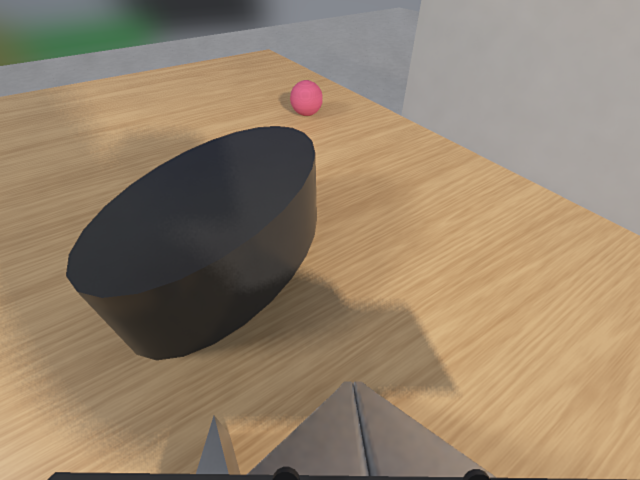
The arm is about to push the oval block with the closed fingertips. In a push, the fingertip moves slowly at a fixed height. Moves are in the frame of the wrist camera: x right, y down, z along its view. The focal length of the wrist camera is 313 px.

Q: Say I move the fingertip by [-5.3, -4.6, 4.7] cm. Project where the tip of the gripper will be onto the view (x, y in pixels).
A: [239, 255]

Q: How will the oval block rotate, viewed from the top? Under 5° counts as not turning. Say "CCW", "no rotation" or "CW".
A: no rotation
